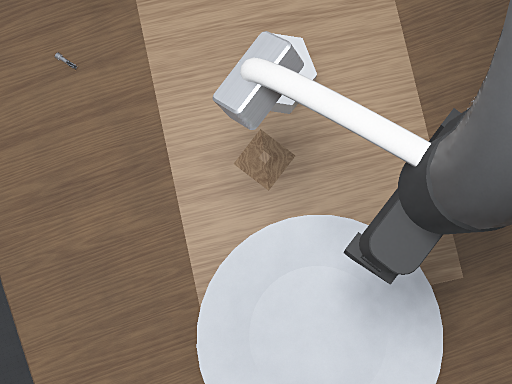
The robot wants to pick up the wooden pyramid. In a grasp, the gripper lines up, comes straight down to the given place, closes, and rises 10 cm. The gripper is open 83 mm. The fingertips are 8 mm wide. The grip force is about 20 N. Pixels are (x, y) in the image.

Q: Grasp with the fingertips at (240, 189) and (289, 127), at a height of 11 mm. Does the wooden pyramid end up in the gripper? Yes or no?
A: No
